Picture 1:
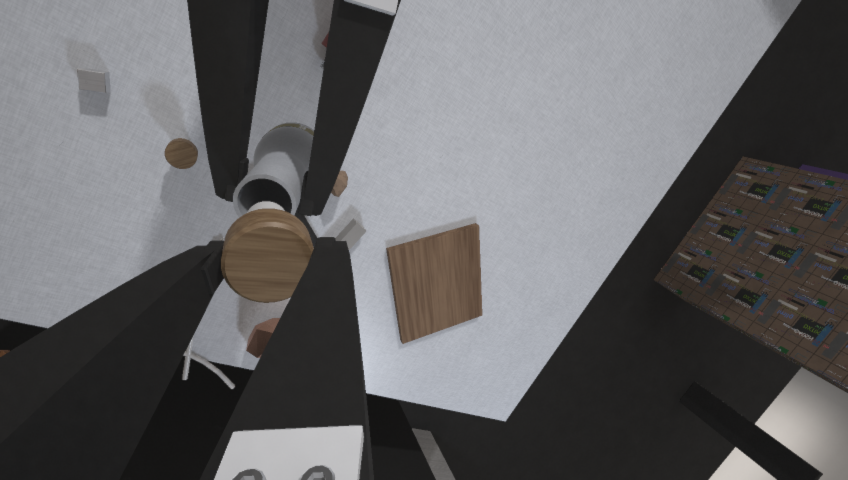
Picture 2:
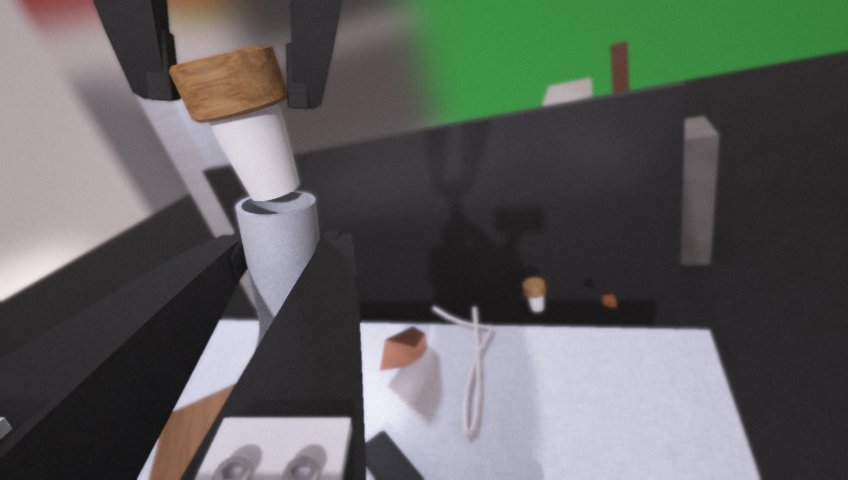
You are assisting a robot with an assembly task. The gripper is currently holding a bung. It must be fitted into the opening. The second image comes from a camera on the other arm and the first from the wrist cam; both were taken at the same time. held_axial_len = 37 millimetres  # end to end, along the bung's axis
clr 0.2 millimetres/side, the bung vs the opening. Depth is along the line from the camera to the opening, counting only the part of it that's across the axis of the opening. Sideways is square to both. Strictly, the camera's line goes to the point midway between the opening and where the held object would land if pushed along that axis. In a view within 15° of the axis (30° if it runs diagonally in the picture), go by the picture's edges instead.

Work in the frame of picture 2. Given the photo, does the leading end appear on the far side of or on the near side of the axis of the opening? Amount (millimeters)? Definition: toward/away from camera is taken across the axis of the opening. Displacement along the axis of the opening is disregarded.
5.7 mm to the far side
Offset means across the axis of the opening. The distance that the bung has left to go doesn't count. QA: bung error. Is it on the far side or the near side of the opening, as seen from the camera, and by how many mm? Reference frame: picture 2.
Far side, 5.7 mm
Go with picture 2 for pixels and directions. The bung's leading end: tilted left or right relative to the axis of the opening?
Right
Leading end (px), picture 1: (266, 220)
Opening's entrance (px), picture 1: (264, 203)
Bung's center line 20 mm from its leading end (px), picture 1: (268, 241)
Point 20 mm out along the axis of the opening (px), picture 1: (251, 224)
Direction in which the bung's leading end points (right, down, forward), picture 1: [-0.35, -0.38, 0.86]
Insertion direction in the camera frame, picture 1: [-0.14, -0.41, 0.90]
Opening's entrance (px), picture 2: (276, 202)
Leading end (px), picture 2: (276, 190)
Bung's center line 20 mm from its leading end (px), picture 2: (248, 122)
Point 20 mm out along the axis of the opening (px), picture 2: (264, 130)
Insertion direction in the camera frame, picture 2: [0.00, 0.90, 0.43]
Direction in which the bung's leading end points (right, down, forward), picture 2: [0.21, 0.86, 0.47]
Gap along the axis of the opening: 1.7 mm
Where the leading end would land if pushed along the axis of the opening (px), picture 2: (276, 195)
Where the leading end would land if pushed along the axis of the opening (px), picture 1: (267, 218)
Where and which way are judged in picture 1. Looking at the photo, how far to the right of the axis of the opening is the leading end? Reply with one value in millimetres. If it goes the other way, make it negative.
3.4
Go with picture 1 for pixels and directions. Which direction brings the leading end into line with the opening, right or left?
Left
